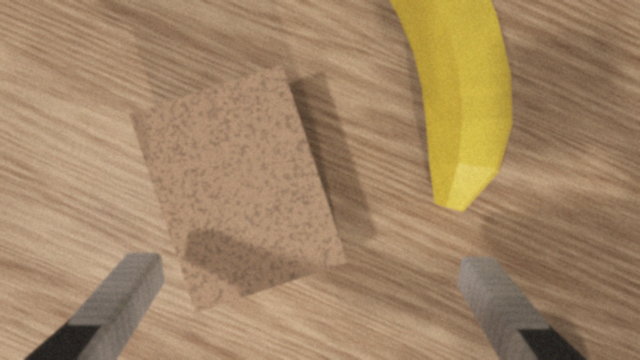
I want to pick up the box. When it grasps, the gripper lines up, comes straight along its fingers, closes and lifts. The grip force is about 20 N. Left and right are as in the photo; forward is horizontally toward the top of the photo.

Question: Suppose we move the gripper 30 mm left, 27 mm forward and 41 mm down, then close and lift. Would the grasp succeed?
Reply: Yes.

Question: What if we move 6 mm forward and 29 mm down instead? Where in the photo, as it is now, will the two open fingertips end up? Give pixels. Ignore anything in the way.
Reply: (194, 234) and (429, 237)

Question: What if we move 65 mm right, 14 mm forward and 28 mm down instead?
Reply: (373, 212) and (606, 215)

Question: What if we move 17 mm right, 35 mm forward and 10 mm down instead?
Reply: (229, 150) and (499, 155)
